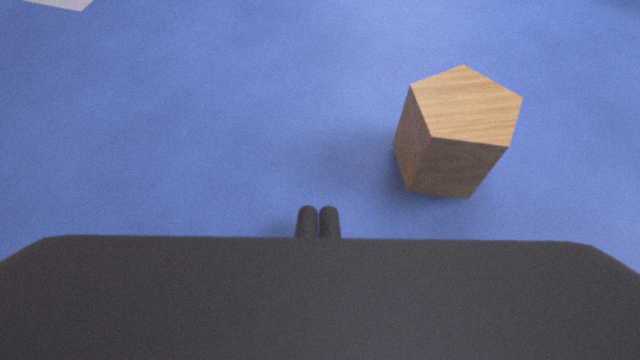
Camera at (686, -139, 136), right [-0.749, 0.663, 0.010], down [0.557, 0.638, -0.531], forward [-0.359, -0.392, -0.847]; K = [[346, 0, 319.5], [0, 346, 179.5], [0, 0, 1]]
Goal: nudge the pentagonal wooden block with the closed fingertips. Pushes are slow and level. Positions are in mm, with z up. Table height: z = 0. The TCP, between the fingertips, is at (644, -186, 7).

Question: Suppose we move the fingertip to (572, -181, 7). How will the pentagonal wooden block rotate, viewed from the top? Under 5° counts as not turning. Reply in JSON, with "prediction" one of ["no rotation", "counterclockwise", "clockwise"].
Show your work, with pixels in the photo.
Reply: The push goes from (318, 216) to (437, 134).
In the photo, it goes mostly right.
The center of mass is at (450, 136). Projected to the push's height, it's at (441, 152).
The push's line passes above the center of mass.
Pushing right, above the center of mass, turns it clockwise.
Answer: {"prediction": "clockwise"}
